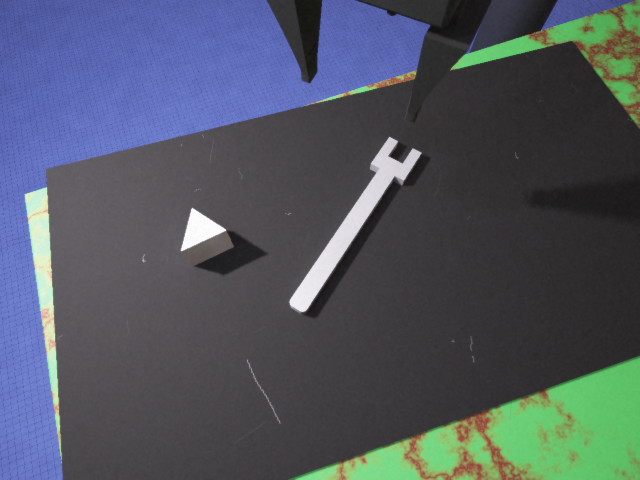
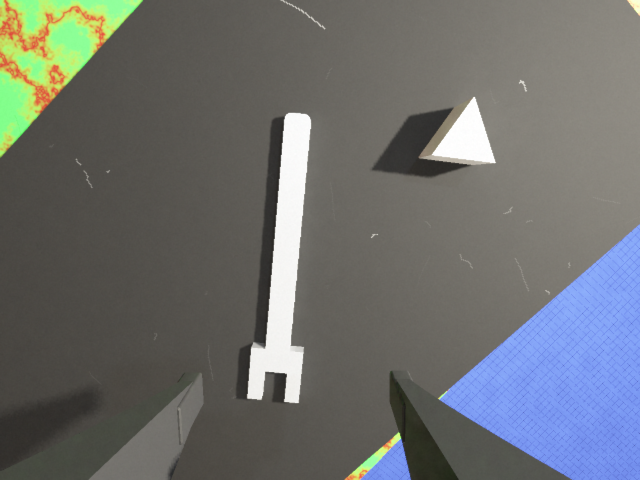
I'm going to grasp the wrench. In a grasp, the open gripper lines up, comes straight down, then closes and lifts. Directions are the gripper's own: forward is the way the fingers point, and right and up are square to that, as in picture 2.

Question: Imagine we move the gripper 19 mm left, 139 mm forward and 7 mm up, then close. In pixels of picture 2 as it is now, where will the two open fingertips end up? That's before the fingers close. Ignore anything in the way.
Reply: [231, 280] and [329, 278]

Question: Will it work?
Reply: No
